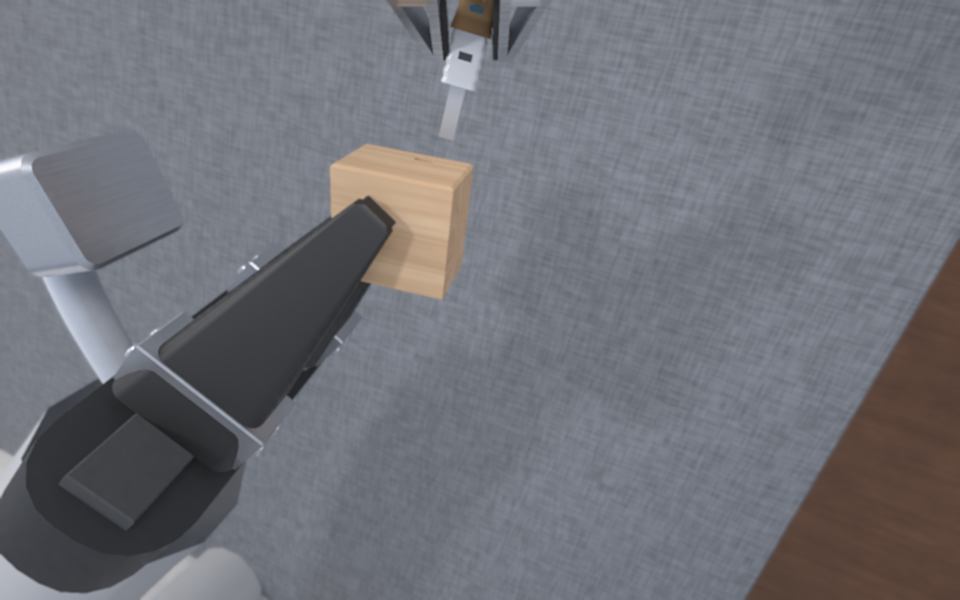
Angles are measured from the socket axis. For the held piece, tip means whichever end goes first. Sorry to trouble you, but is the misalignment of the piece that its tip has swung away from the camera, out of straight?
No

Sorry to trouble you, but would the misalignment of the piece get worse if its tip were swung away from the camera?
No

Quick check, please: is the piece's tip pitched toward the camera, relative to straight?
Yes

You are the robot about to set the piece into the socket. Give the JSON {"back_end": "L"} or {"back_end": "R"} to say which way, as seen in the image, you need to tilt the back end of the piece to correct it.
{"back_end": "L"}

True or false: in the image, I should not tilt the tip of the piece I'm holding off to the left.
True

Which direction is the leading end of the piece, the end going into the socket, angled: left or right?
left

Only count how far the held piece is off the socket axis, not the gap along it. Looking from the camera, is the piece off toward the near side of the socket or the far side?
Far side

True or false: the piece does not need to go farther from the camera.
True

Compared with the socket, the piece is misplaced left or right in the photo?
Right

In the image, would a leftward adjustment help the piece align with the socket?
Yes
